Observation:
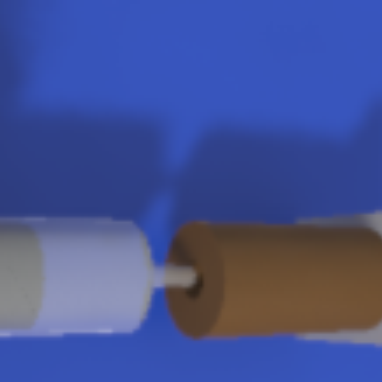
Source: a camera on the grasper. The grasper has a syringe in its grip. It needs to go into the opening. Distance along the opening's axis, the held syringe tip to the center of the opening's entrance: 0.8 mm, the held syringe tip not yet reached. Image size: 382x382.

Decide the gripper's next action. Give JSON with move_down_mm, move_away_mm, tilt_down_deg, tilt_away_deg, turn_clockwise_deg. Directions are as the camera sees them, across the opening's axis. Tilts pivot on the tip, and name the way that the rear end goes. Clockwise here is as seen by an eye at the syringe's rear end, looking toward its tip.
{"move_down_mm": 0.8, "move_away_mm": 0.7, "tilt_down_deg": 0, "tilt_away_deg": 0, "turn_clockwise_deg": 0}
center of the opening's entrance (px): (192, 280)
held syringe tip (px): (190, 275)
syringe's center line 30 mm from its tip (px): (13, 276)
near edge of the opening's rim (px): (203, 280)
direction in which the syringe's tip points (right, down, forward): [0.81, 0.01, 0.59]
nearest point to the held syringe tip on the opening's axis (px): (188, 280)
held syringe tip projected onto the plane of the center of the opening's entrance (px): (194, 275)
